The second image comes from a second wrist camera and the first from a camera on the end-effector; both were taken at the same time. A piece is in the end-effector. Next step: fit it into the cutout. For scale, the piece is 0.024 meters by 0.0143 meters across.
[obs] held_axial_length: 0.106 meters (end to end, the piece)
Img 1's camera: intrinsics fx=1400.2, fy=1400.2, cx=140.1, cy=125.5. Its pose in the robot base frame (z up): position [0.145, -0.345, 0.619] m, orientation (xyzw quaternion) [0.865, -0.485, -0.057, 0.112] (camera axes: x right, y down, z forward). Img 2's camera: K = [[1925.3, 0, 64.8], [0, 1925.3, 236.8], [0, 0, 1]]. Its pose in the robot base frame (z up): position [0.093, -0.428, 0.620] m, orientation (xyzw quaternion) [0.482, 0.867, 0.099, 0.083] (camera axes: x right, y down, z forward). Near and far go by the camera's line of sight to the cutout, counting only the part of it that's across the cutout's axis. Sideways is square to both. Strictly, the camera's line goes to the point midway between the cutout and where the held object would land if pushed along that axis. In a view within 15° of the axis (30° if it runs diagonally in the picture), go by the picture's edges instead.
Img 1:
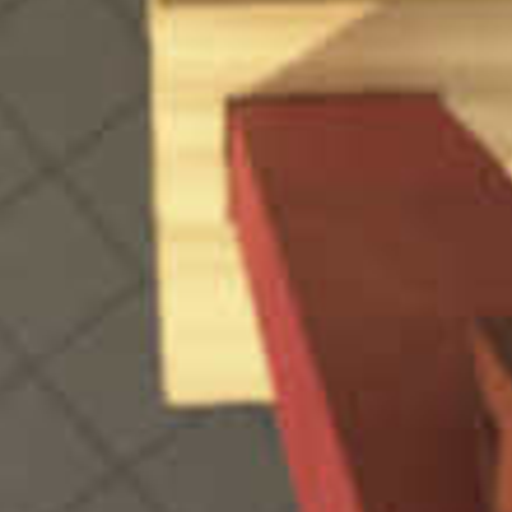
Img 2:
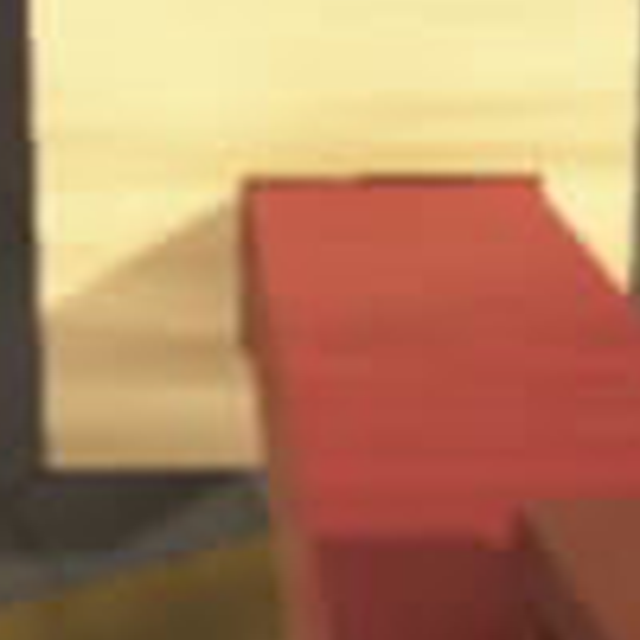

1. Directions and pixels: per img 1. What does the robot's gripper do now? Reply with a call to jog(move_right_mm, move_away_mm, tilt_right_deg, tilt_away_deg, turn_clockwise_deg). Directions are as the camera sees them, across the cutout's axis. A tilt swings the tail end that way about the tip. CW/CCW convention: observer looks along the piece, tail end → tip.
jog(0.0, 0.0, 0, 0, 0)
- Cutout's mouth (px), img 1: (332,157)
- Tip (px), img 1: (332,158)
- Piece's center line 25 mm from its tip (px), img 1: (368,224)
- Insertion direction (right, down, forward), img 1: [-0.01, -0.25, 0.97]
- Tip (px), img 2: (389,264)
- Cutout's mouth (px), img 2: (389,263)
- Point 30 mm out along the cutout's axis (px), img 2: (438,377)
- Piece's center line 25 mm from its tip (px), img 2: (428,358)
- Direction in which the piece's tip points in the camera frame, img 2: [0.05, -0.26, 0.96]
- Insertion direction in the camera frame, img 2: [0.05, -0.25, 0.97]
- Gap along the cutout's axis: 0.2 mm
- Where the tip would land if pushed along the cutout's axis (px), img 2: (388,263)
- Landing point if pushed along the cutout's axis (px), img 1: (332,157)
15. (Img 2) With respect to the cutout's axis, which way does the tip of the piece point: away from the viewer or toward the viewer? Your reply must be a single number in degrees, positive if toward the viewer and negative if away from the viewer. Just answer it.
0
